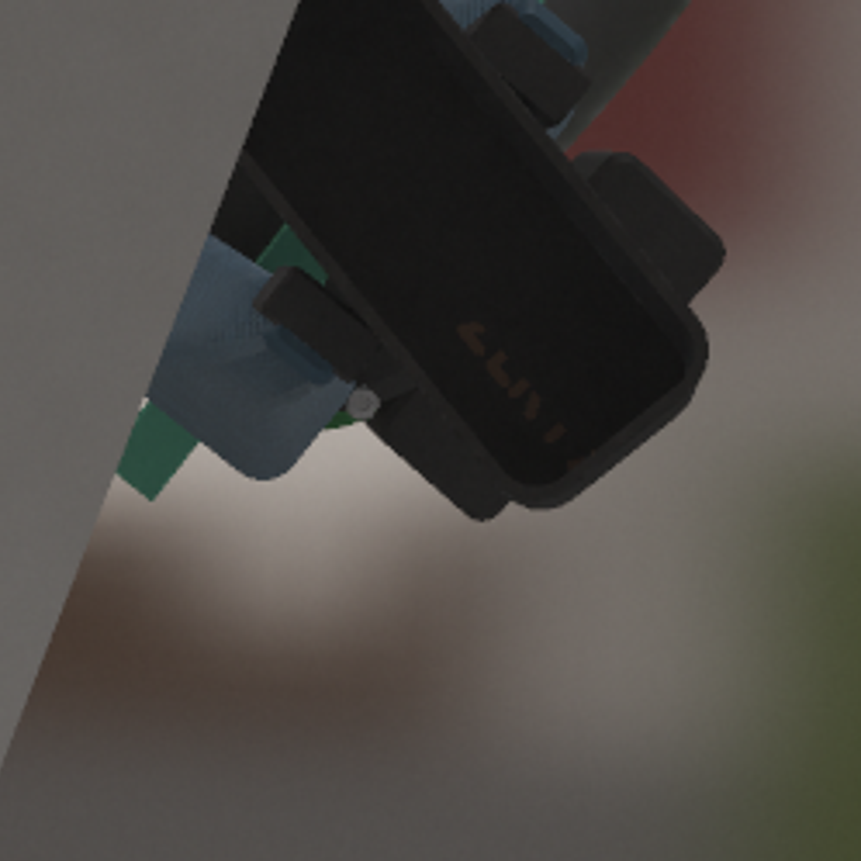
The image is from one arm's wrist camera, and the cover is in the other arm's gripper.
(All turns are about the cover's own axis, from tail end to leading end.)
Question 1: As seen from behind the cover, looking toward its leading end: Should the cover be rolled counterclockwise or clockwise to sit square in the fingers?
clockwise
